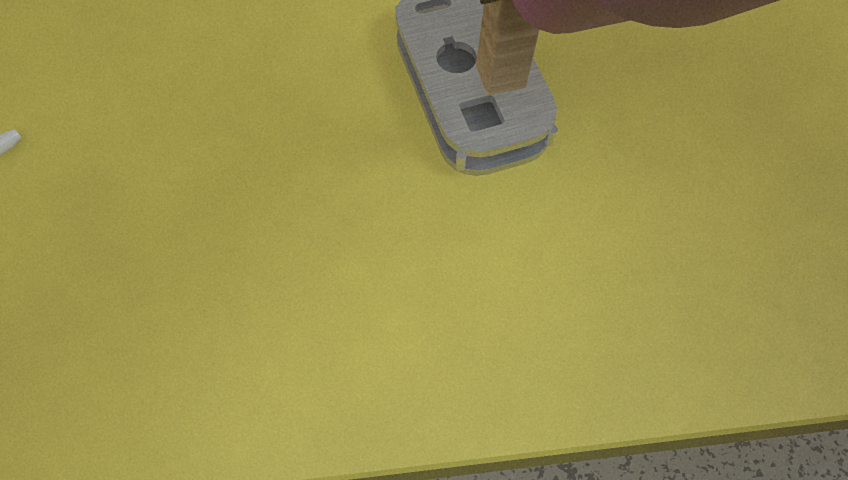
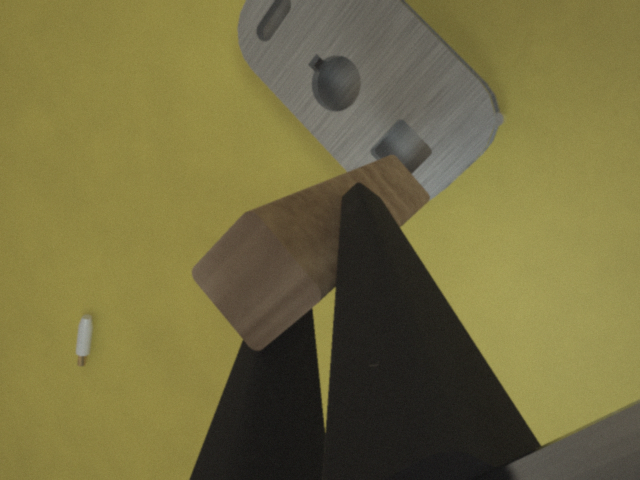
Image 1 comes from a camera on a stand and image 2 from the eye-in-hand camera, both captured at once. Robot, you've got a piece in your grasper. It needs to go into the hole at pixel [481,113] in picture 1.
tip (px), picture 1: (501, 75)
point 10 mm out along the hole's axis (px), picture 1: (483, 101)
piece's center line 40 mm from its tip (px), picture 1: (512, 11)
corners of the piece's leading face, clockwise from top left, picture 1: (474, 63), (514, 54), (527, 87), (487, 96)
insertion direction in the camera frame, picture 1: [-0.01, 0.45, 0.89]
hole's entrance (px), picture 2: (400, 151)
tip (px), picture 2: (390, 194)
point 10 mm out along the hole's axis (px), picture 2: (393, 153)
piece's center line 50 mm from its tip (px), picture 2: (330, 233)
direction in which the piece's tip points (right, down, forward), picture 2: [0.38, -0.26, 0.89]
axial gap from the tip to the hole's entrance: 45.6 mm
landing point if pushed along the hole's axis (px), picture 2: (424, 175)
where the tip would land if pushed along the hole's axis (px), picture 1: (491, 134)
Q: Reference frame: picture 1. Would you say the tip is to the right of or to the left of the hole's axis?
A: right
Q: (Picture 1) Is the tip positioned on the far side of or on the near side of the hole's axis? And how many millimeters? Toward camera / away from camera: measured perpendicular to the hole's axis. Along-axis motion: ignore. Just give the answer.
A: near side, 12.0 mm
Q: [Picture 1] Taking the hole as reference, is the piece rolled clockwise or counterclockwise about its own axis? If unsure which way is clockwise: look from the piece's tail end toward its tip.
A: clockwise
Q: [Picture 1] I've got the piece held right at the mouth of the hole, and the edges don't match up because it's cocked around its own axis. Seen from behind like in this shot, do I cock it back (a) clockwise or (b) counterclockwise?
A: b
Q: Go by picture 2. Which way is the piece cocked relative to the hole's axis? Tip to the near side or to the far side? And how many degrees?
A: far side, 1°
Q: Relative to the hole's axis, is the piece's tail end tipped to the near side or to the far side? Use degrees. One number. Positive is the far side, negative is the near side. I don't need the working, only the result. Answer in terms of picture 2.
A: -1
